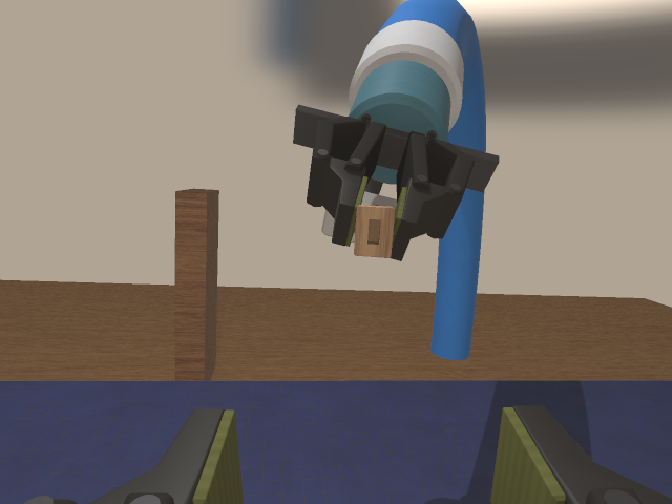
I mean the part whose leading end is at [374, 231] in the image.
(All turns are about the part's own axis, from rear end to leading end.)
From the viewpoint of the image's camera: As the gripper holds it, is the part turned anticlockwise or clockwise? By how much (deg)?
11° anticlockwise

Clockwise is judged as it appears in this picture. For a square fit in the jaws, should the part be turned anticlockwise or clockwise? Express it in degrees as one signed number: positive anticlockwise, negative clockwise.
-11
